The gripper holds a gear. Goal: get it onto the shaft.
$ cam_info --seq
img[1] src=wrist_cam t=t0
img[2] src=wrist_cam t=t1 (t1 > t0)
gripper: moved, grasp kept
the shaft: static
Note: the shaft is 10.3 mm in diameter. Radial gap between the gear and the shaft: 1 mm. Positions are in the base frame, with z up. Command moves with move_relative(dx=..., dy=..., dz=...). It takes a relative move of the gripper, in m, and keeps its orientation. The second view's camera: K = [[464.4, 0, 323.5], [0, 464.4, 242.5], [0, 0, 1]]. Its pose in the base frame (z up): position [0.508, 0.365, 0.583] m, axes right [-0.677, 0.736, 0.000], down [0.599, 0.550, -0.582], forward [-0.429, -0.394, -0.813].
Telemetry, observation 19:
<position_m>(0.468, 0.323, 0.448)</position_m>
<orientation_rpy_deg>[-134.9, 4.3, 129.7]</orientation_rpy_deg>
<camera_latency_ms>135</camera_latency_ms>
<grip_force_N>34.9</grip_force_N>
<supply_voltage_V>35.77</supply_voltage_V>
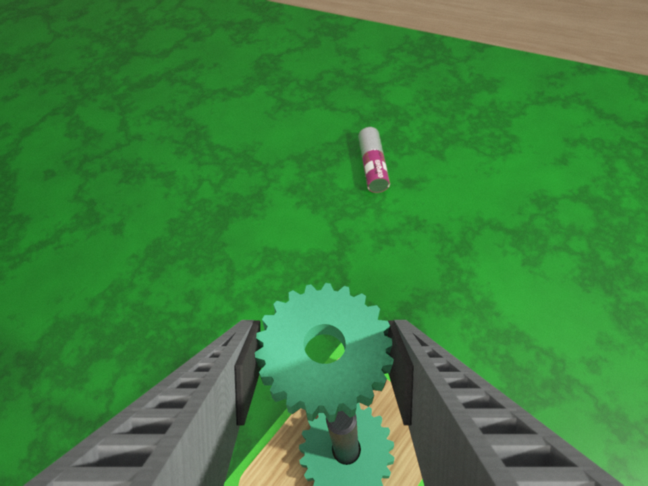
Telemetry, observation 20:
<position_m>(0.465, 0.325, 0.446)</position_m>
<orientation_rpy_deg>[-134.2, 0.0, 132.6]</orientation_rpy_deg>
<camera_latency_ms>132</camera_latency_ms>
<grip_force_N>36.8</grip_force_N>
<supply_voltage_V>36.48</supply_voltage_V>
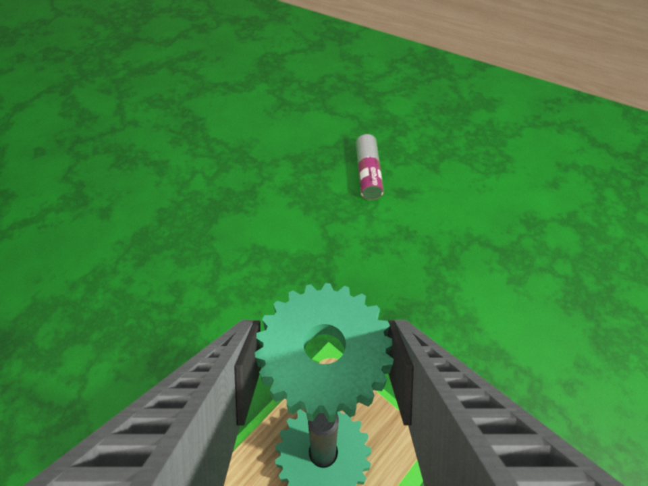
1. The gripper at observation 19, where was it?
(0.468, 0.323, 0.448)
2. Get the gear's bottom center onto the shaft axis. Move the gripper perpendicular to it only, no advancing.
move_relative(dx=0.010, dy=0.008, dz=0.000)
